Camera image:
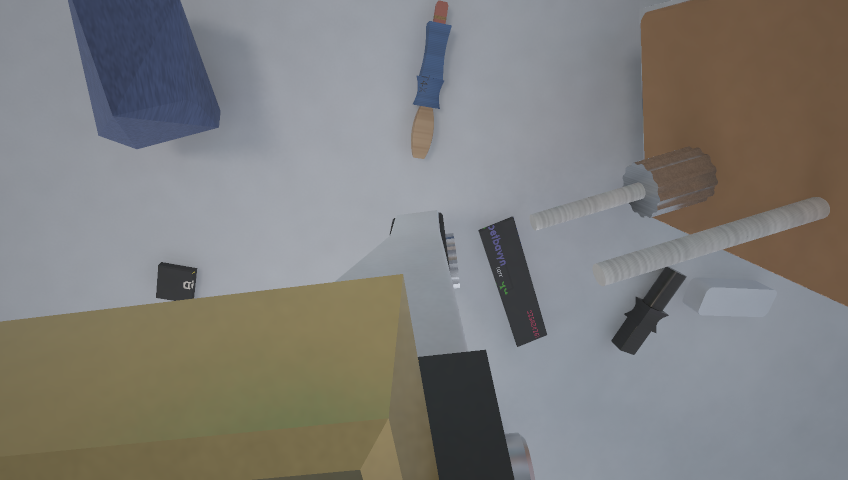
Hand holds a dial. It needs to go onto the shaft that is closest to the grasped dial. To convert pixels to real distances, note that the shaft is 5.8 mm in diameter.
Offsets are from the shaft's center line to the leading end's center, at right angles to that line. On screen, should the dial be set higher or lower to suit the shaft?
higher
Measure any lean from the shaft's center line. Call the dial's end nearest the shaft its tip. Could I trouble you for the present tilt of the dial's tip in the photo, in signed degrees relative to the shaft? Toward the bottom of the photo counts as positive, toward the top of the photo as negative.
+10°
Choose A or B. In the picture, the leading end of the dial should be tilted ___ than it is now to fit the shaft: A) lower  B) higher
B
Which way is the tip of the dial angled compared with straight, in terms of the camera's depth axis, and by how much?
Toward the camera, 5°
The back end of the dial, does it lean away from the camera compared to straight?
Yes
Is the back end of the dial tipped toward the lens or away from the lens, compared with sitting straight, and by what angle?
Away from the lens, 5°
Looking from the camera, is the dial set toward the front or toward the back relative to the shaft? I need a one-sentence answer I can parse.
It is set toward the back.
